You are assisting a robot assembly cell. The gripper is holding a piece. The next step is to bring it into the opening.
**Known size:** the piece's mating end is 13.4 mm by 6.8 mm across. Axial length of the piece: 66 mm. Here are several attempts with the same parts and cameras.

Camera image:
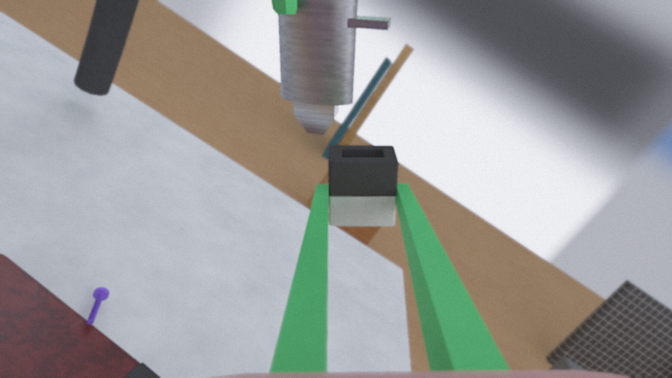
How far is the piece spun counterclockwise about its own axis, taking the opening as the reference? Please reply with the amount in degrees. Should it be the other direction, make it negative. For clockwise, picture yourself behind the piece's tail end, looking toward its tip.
-12

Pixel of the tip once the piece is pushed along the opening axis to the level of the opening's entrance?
(317, 152)

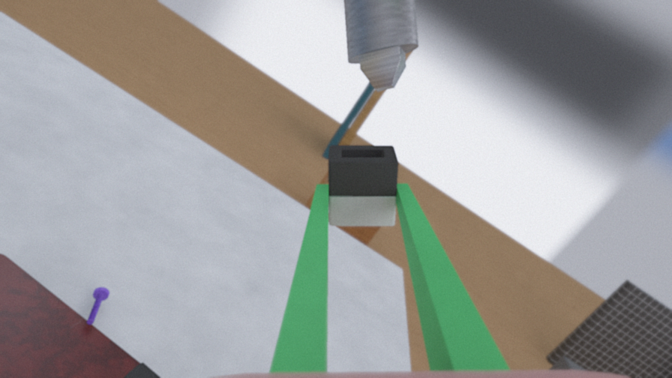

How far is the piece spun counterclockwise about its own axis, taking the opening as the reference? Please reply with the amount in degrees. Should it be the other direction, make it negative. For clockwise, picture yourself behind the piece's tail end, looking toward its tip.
-24

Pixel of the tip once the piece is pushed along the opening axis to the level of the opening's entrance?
(381, 153)
